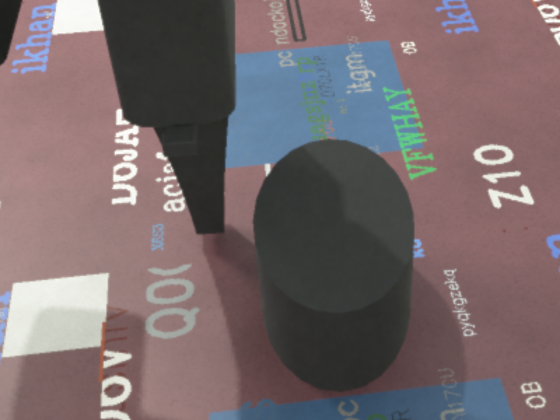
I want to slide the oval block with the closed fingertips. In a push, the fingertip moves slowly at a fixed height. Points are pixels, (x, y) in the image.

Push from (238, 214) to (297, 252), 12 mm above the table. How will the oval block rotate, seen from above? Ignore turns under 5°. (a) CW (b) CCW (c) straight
c
